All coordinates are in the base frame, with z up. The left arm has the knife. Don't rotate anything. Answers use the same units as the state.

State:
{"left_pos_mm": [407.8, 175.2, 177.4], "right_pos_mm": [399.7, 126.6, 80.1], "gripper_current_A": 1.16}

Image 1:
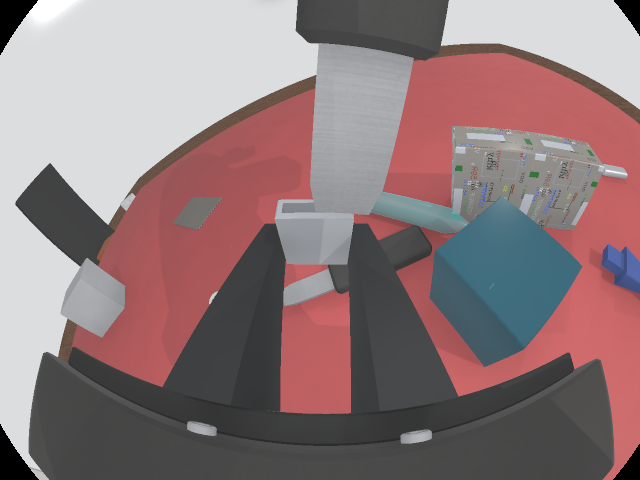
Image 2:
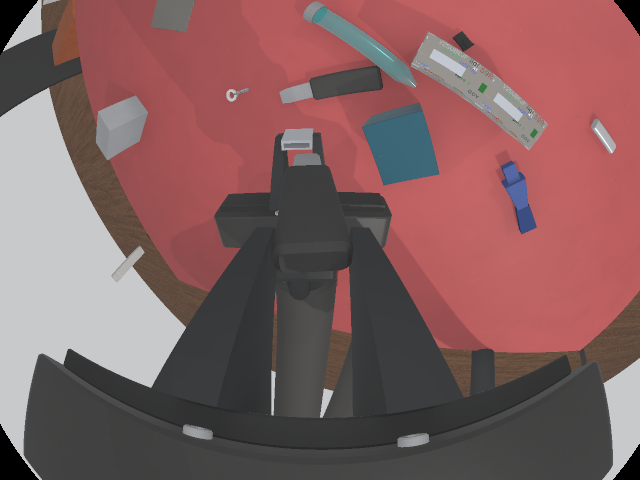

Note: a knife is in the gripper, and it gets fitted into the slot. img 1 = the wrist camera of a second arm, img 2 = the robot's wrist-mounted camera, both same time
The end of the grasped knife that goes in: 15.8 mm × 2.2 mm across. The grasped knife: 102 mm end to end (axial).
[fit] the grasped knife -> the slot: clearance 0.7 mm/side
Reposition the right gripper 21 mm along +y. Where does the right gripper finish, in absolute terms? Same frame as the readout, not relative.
[399.7, 147.6, 80.1]
